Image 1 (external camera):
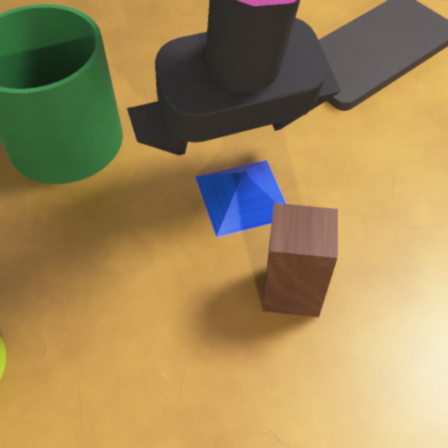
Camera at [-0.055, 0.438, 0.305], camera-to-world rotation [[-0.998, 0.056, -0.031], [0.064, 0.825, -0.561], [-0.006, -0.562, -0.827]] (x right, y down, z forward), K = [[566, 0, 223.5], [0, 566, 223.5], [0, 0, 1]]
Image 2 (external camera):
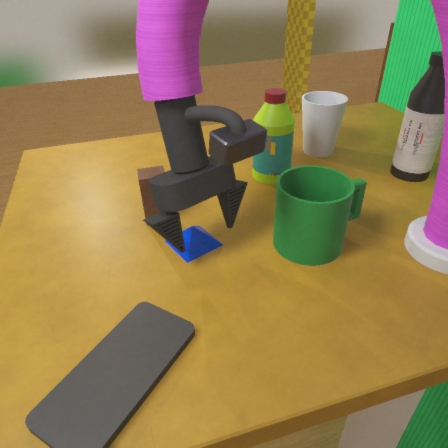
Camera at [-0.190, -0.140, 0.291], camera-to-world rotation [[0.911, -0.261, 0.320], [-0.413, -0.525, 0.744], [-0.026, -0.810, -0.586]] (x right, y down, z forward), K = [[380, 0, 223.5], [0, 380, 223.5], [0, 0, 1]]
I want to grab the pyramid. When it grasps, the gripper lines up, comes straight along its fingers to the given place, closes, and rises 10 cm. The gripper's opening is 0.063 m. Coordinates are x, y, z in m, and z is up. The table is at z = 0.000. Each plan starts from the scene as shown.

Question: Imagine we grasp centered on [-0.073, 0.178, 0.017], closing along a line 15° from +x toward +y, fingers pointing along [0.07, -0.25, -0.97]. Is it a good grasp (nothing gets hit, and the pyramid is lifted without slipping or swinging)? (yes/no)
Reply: no

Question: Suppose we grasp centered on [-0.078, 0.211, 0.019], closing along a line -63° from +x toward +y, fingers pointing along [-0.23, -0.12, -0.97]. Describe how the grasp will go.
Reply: A finger hits the tall wooden block on the way in.
